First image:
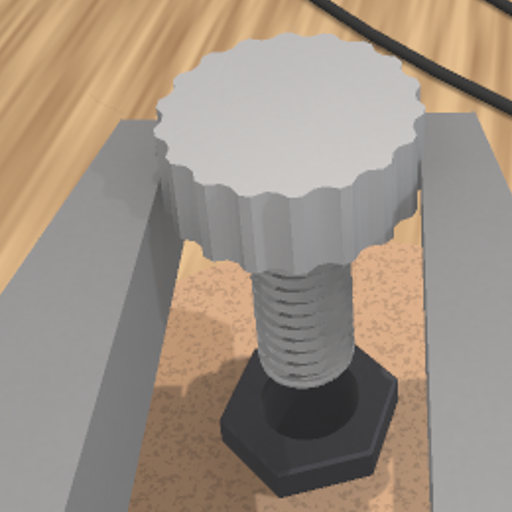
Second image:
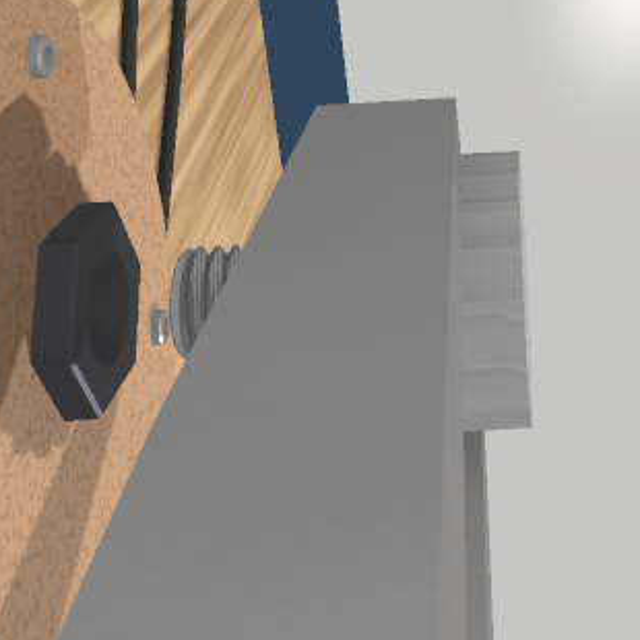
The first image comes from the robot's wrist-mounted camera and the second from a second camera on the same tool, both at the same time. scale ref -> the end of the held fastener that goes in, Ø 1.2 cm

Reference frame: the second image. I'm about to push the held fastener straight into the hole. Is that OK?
Yes. It's lined up and straight, so push it straight in.
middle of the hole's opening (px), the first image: (310, 396)
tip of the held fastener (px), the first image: (307, 350)
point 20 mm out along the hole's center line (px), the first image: (301, 277)
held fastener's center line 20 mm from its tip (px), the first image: (298, 224)
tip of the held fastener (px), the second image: (184, 303)
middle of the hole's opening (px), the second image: (109, 306)
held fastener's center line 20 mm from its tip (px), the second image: (371, 293)
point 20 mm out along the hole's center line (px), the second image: (296, 296)
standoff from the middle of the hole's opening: 8 mm
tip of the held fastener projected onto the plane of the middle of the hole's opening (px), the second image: (109, 307)
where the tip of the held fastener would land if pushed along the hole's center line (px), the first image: (310, 397)
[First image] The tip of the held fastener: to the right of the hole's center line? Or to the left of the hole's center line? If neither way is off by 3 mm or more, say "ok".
ok
